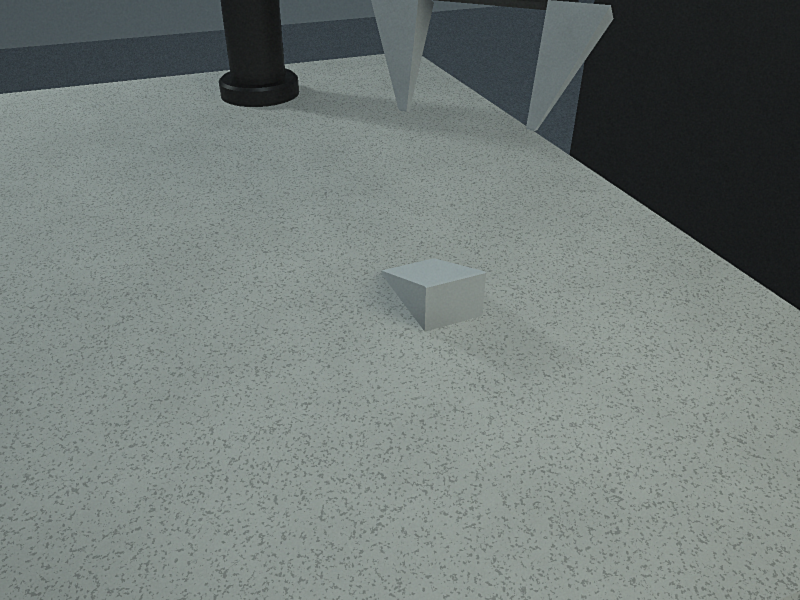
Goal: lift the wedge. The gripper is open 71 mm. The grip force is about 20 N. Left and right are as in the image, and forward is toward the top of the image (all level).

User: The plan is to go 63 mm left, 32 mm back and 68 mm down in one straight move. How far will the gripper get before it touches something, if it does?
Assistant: All the way
